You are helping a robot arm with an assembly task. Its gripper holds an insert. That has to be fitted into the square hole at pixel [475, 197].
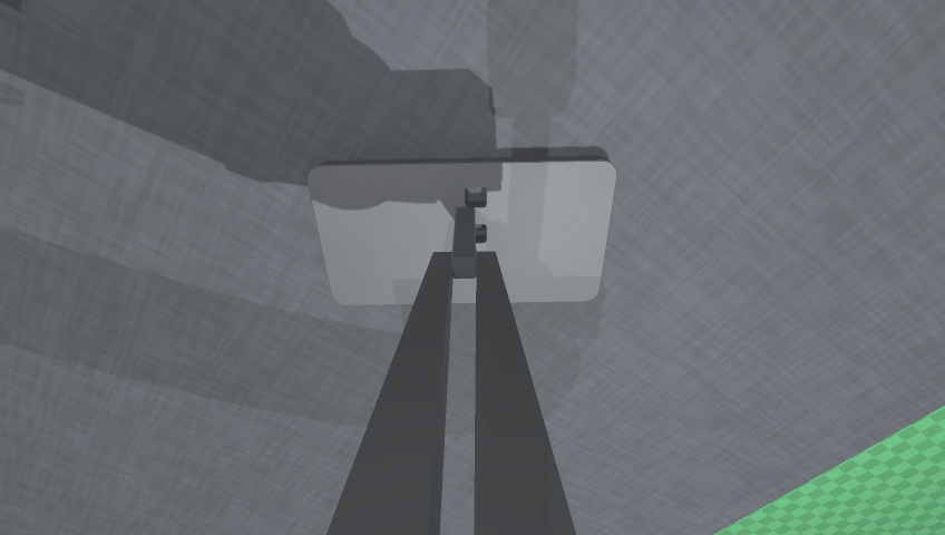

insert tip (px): (465, 216)
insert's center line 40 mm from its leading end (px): (464, 260)
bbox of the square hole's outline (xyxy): [464, 187, 486, 207]
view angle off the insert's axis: 23°
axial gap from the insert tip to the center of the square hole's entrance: 1.4 mm
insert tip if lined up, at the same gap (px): (475, 198)
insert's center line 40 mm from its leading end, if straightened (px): (464, 260)
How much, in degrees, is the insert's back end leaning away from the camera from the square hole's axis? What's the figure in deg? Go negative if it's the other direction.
0
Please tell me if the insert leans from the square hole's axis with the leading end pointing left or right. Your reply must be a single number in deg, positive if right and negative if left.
0
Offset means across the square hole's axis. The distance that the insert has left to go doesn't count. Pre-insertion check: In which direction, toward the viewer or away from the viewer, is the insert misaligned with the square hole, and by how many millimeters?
Away from the viewer, 8.4 mm
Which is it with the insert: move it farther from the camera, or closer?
Move it closer to the camera, 8.4 mm.
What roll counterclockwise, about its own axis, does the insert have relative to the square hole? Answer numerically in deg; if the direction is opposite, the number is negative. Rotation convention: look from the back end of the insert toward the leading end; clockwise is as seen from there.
0
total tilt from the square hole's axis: 0°
